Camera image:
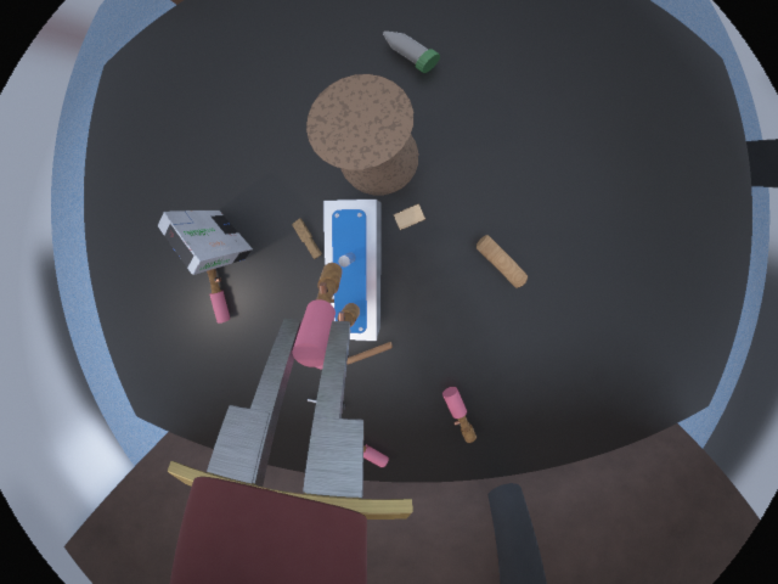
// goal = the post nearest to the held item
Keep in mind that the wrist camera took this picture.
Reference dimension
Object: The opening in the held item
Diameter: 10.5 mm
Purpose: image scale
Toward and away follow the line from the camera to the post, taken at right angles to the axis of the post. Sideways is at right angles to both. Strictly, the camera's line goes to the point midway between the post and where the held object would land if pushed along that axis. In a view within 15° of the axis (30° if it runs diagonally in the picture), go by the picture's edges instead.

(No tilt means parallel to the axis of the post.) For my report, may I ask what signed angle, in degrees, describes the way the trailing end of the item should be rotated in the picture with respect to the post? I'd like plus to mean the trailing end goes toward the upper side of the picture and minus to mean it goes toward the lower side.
+20°
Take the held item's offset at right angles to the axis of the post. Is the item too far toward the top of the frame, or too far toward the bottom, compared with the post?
Too far toward the bottom
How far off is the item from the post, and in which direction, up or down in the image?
1.8 mm down
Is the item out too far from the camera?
Yes
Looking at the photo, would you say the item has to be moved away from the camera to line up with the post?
No
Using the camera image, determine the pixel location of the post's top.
[344, 261]
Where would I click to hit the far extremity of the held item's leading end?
[325, 275]
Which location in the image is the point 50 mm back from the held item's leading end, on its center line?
[322, 306]
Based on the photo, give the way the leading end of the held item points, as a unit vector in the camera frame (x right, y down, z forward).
[-0.03, -0.56, 0.83]
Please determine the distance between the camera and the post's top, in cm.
23.1 cm
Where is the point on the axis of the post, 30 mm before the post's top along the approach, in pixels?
[334, 267]
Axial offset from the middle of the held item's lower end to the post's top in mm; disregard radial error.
Hard to tell from this far: roughly 0 to 14 mm. A closer look would settle it.
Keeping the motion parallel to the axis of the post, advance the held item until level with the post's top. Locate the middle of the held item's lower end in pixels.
[334, 269]
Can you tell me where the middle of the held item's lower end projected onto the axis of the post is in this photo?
[342, 262]
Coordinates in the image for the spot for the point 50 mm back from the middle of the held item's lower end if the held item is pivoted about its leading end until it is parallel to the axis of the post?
[312, 284]
